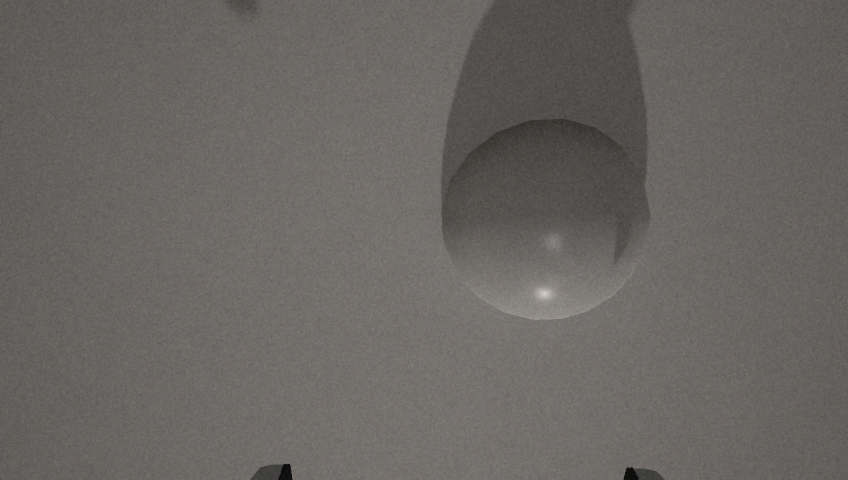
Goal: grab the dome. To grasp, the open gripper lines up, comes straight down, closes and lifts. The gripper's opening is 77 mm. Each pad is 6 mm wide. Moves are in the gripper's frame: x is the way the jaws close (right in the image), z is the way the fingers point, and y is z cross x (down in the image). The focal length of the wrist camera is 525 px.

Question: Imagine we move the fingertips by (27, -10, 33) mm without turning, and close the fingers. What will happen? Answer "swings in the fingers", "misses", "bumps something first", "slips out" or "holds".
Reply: misses
